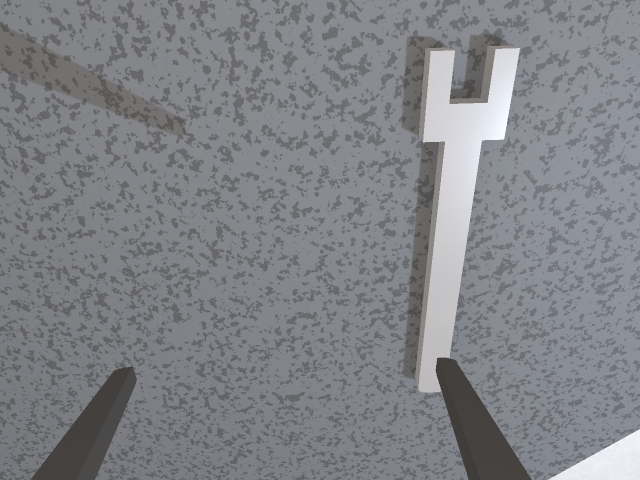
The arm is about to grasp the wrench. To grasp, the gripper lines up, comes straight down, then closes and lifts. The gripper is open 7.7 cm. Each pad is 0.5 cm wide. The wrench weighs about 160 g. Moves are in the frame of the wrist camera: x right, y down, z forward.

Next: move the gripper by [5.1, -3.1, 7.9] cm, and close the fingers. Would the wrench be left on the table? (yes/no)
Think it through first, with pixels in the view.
Open fingertips: [327, 245] and [506, 240]
Their height above the table: 0.4 cm
Way in: clear.
The fingers overlap it by 0.4 cm from their tips.
Width at the pads: 1.3 cm
Once gripped, the pads press on it head-on.
Weight: about 160 g
Center of mass: [448, 236], 0.3 cm horizontally from the middle of where it's gripped
The pads can hold that.
Answer: no

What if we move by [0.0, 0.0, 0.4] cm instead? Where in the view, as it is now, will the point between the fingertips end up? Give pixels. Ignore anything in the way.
[286, 364]

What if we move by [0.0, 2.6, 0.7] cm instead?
[287, 457]
